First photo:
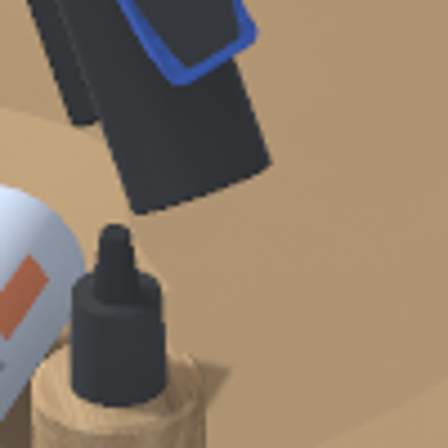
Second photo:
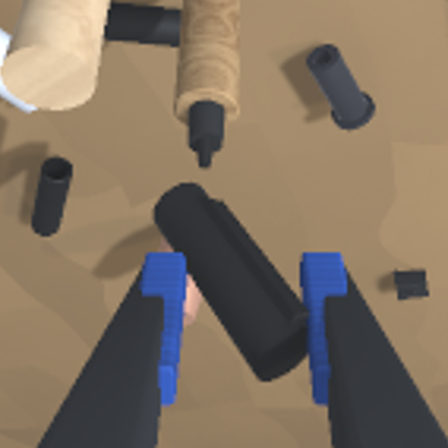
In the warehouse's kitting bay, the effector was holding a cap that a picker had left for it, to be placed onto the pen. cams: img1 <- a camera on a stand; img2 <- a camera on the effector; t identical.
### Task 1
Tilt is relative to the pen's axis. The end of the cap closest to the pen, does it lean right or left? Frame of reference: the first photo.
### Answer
It leans right.
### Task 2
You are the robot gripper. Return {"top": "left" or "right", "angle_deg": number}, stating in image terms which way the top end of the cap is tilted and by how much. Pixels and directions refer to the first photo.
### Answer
{"top": "left", "angle_deg": 18.8}
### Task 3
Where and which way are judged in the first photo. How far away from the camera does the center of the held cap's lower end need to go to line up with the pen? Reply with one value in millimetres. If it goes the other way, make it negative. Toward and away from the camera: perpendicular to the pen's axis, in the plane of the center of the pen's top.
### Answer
3.3
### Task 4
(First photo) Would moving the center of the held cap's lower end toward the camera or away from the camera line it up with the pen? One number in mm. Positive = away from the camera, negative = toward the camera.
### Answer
3.3
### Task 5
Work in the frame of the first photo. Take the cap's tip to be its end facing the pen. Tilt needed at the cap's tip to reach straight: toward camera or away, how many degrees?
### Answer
Away, 26.8°
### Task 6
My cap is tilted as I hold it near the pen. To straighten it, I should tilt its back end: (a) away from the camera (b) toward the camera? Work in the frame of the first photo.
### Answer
b
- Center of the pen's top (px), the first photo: [115, 232]
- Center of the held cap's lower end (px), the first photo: [203, 190]
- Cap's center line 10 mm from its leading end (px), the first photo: [164, 83]
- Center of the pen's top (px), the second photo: [204, 165]
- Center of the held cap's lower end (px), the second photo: [178, 204]
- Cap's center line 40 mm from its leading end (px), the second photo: [274, 340]
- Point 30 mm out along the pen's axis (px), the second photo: [199, 290]
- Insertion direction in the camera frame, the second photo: [0.00, -0.70, 0.71]
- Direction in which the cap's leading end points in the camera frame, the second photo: [-0.51, -0.49, 0.71]
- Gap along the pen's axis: 6.3 mm
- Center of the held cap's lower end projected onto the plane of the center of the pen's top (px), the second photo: [180, 181]
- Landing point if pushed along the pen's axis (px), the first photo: [203, 250]
